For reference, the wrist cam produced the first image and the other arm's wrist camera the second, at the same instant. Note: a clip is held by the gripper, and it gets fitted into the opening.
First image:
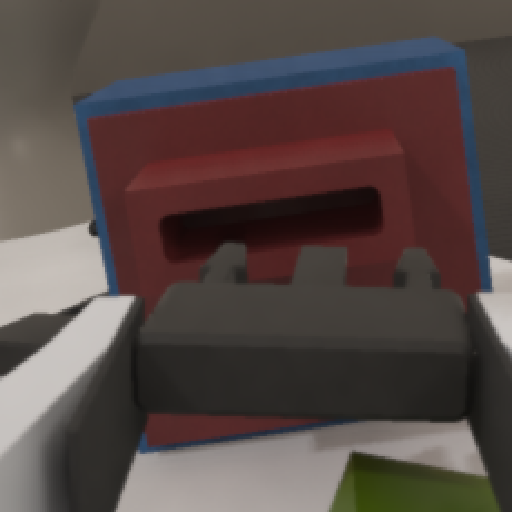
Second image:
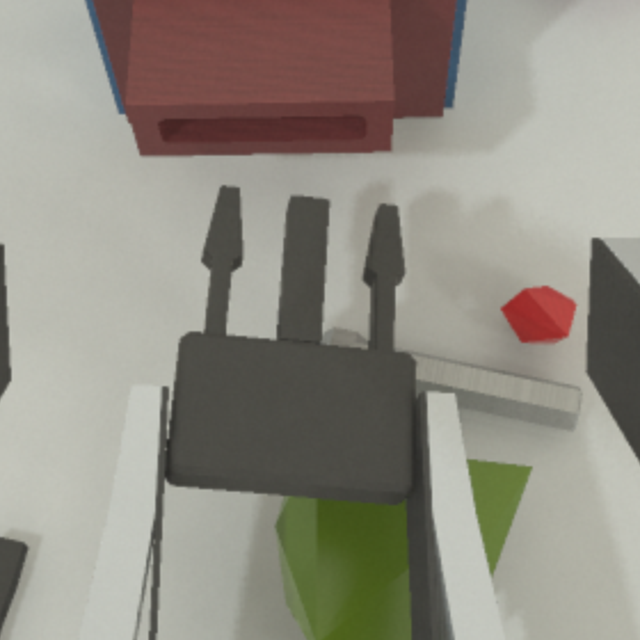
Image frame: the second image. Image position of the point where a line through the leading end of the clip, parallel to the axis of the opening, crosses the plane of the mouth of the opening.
x=307, y=143
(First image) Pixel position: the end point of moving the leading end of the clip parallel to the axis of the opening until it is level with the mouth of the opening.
x=322, y=248
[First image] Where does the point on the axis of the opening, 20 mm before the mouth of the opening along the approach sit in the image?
x=268, y=255
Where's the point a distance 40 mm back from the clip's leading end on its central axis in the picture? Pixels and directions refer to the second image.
x=291, y=441
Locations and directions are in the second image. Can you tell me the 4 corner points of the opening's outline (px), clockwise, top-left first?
x=156, y=119, x=366, y=115, x=366, y=139, x=162, y=143
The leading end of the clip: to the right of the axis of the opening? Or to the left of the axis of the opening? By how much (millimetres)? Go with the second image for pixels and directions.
Right, 7.4 mm
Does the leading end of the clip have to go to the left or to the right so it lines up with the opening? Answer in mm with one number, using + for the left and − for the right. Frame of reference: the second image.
7.4
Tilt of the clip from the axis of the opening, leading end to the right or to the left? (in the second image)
Right
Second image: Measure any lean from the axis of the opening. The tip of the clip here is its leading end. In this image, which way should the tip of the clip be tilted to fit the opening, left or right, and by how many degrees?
Left, 4 degrees
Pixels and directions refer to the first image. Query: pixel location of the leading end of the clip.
x=324, y=266
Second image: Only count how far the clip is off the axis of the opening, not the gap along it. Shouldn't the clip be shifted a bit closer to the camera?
Yes
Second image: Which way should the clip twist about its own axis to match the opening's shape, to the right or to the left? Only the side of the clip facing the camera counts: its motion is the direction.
Left
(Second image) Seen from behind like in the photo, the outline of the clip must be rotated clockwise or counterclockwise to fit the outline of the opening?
counterclockwise
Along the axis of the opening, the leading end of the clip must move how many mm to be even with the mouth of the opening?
11.5 mm
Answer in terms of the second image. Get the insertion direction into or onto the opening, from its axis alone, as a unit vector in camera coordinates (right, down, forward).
[-0.03, -0.87, 0.49]
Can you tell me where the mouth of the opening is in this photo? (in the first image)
x=272, y=225
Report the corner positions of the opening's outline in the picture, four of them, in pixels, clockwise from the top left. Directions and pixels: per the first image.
x=157, y=216, x=379, y=184, x=385, y=233, x=165, y=265
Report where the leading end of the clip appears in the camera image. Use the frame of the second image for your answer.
x=307, y=203
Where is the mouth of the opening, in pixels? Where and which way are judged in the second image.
x=263, y=129
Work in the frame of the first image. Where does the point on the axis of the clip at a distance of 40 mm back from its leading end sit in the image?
x=306, y=358
